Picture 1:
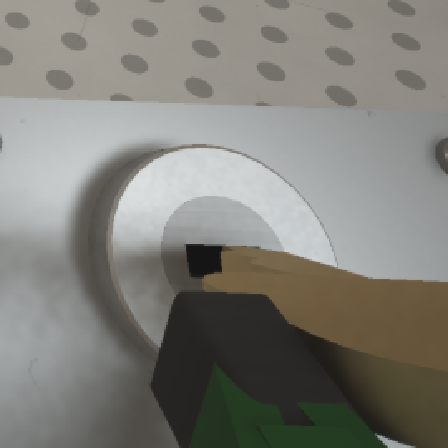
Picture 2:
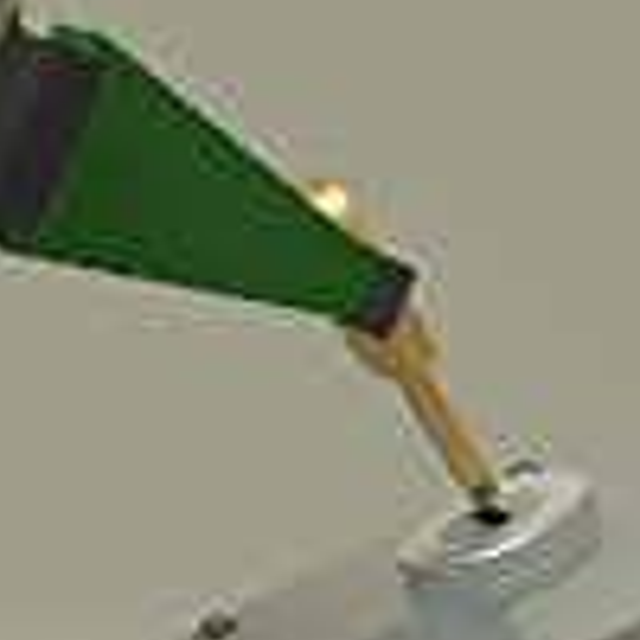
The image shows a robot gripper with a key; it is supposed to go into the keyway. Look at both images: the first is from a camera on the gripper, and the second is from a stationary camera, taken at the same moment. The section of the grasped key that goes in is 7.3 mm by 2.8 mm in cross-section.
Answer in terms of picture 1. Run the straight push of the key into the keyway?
Not yet. Tilt the key's back end 8.1° toward the top of the picture and 5.8° away from the viewer, pivoting on its leading end. Then guide it straight in.
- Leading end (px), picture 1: (234, 259)
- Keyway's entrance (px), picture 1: (224, 261)
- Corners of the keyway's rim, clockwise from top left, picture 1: (184, 243), (259, 246), (265, 280), (190, 277)
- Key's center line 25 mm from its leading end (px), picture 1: (410, 325)
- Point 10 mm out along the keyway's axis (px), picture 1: (285, 266)
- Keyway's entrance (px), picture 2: (491, 517)
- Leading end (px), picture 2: (486, 501)
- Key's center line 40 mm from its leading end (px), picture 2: (308, 212)
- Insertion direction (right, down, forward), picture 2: [0.38, 0.87, 0.30]
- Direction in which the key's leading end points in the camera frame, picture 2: [0.53, 0.82, 0.22]
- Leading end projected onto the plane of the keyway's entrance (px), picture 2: (492, 516)
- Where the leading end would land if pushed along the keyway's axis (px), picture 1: (223, 259)
